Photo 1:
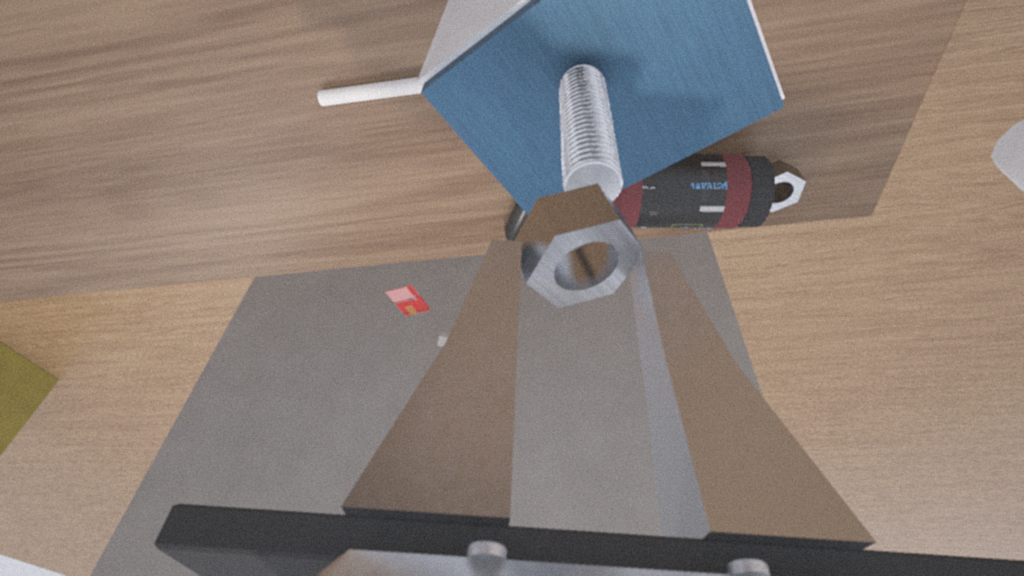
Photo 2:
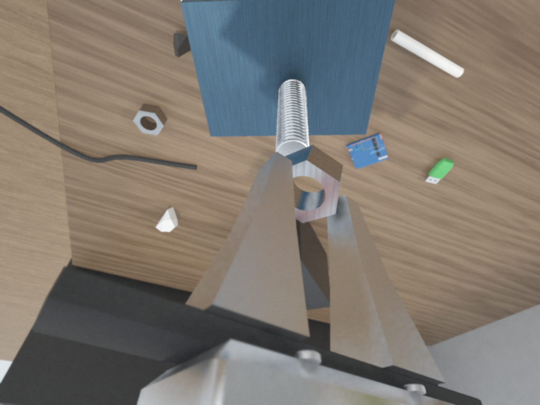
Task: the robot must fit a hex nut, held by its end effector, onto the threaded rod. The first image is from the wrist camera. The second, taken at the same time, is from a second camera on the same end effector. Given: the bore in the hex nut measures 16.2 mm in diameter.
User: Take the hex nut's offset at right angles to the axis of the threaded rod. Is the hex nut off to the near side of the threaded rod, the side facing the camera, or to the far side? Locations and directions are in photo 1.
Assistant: far
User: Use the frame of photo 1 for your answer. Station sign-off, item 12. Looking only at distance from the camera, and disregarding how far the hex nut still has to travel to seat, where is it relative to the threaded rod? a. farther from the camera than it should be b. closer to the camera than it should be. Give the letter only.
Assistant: a
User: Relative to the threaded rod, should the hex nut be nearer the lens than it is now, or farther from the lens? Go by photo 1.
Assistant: Nearer
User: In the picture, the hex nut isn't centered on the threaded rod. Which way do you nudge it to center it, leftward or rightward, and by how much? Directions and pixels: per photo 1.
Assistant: Rightward, 7 mm
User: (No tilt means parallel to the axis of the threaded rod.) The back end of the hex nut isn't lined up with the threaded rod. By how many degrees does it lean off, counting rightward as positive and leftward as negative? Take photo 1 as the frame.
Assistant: +16°
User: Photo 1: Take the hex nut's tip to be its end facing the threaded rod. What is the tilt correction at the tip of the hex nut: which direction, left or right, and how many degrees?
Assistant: Right, 16°
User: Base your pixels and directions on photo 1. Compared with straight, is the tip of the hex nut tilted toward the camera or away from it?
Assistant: The tip is tilted 4° toward the camera.
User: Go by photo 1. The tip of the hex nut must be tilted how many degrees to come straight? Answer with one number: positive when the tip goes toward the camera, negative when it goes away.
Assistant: -4°
